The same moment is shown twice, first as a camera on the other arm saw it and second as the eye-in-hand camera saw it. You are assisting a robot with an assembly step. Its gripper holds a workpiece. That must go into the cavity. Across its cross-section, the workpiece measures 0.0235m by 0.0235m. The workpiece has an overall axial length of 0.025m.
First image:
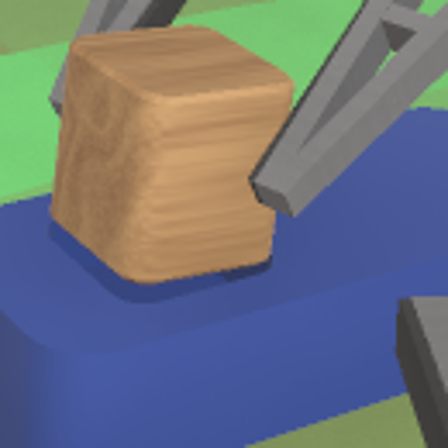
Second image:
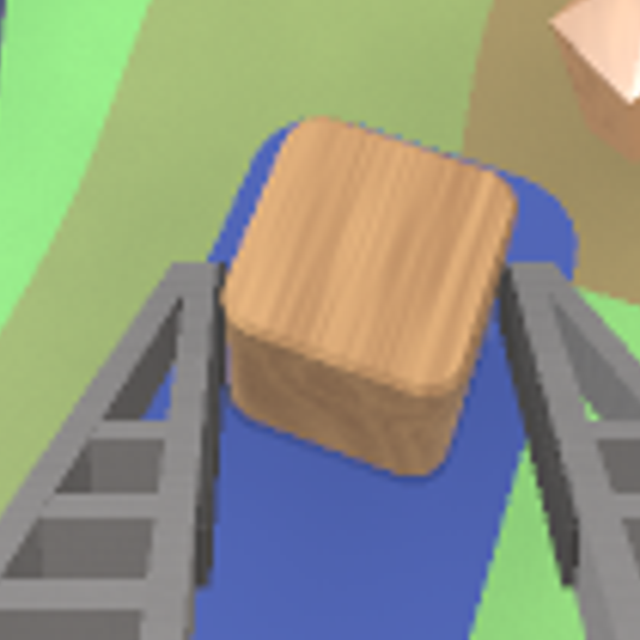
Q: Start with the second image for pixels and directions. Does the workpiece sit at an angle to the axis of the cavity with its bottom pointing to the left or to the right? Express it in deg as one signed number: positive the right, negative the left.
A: 0

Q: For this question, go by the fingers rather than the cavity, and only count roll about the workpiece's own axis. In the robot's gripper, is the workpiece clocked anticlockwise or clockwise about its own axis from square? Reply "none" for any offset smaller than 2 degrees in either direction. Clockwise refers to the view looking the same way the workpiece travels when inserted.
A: clockwise
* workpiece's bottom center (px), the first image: (158, 237)
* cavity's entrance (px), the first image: (158, 244)
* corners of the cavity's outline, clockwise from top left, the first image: (34, 223), (183, 187), (286, 266), (129, 310)
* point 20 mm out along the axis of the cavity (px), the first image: (167, 108)
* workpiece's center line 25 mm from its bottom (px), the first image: (181, 61)
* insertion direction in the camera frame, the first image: [-0.04, 0.95, 0.31]
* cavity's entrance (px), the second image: (362, 350)
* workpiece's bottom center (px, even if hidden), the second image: (362, 344)
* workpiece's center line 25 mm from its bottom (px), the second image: (373, 247)
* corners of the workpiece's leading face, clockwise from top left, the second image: (301, 220), (491, 286), (430, 480), (228, 404)
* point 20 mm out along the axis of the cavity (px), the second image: (372, 259)
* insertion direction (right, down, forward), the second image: [-0.01, 0.66, 0.75]
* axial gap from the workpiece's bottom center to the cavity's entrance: 1.2 mm
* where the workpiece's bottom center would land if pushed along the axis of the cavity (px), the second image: (362, 349)
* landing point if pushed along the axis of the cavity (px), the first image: (157, 245)
